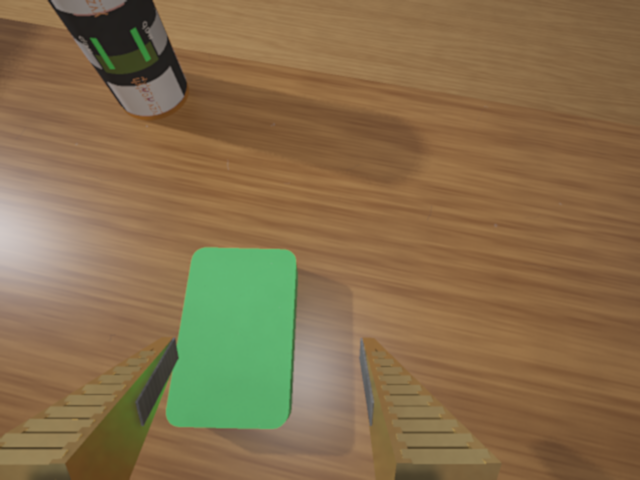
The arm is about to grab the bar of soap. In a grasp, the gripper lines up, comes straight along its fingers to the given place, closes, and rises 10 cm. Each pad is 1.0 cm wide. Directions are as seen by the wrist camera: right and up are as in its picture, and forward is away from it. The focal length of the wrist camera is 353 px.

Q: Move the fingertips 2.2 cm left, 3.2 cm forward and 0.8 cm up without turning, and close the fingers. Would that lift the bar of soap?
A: No

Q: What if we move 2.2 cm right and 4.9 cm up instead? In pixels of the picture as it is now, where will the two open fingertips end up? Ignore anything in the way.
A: (234, 218) and (416, 219)

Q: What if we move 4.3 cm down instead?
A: (177, 460) and (359, 460)

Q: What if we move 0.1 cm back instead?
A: (175, 348) and (360, 349)

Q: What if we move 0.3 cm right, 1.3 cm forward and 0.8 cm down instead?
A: (196, 357) and (363, 357)
